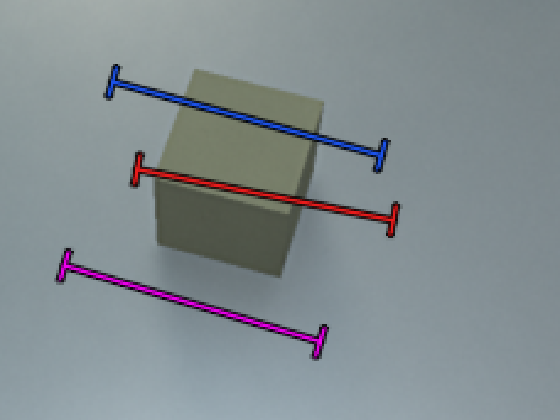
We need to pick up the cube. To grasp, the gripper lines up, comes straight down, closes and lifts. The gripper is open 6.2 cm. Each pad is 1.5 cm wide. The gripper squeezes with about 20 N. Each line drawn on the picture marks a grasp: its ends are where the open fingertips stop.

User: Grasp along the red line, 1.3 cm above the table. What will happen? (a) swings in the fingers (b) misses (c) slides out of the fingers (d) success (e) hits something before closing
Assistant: d
